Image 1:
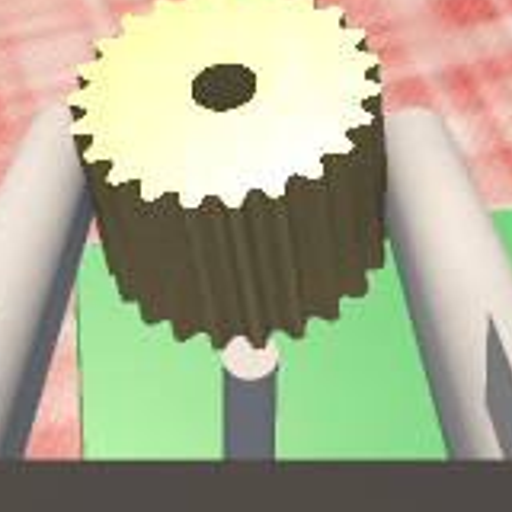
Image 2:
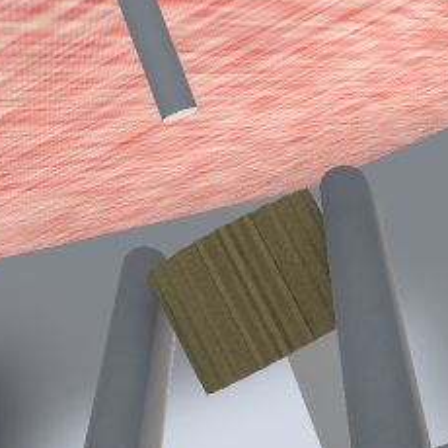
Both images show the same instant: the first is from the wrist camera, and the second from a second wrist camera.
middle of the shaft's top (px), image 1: (249, 355)
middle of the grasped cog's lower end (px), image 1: (248, 229)
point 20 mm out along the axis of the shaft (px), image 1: (252, 235)
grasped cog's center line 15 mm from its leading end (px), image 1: (230, 124)
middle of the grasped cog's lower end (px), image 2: (228, 232)
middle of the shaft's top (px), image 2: (180, 114)
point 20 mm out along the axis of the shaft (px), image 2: (225, 233)
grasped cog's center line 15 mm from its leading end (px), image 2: (273, 319)
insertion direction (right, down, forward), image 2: [-0.36, -0.92, 0.16]
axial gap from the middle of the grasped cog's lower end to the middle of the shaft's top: 19.9 mm
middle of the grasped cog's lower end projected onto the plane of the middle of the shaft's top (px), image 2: (183, 114)
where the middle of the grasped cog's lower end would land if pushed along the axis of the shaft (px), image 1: (246, 348)
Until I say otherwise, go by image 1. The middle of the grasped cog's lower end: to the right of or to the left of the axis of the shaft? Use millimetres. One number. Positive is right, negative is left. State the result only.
-0.4
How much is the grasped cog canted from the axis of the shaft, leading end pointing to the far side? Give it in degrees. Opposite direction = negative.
-1
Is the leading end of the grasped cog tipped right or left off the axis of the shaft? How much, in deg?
7° right
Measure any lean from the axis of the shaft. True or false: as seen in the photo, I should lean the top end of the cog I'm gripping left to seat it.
False
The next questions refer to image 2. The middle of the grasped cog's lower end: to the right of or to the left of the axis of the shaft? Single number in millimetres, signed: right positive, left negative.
0.5
